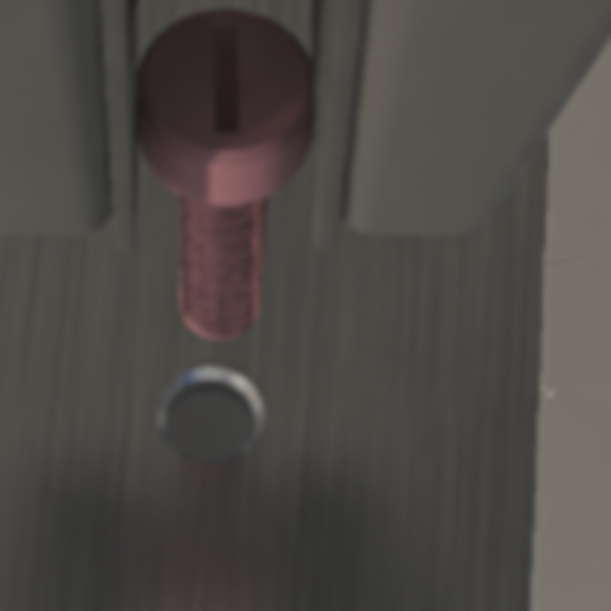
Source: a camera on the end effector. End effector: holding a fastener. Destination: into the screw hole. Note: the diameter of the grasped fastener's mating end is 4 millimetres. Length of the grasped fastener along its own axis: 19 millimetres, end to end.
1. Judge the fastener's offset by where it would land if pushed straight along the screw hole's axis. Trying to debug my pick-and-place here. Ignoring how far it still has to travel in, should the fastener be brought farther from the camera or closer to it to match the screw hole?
Closer
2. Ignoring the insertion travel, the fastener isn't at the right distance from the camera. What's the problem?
It's too far from the camera.
